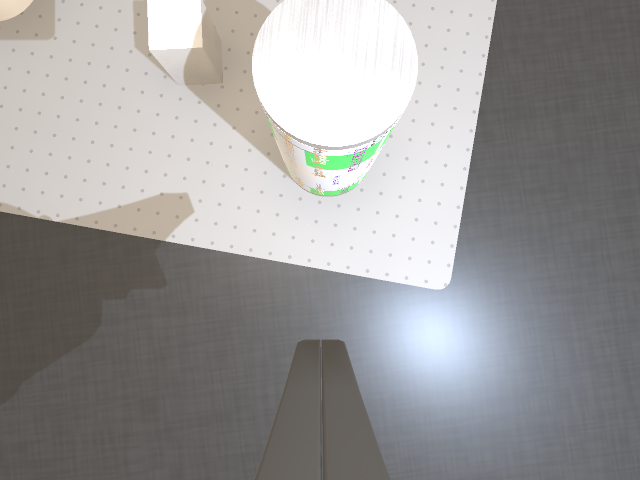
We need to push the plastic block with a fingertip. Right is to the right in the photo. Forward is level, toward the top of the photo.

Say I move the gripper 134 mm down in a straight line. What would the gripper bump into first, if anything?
Nothing
